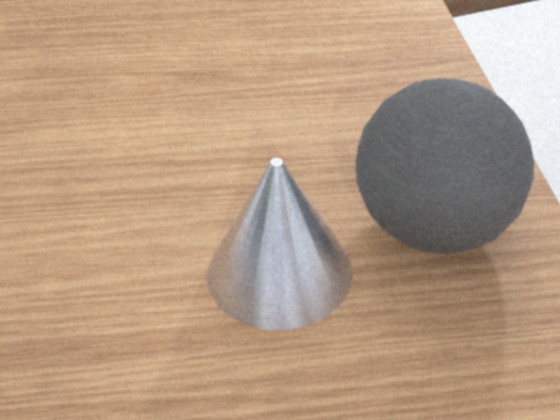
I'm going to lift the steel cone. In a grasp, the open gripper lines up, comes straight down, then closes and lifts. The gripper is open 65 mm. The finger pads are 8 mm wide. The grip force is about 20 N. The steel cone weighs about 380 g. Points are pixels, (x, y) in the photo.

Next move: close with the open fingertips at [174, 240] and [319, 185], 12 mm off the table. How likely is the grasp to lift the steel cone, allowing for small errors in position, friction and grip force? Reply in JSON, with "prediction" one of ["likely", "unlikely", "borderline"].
{"prediction": "unlikely"}
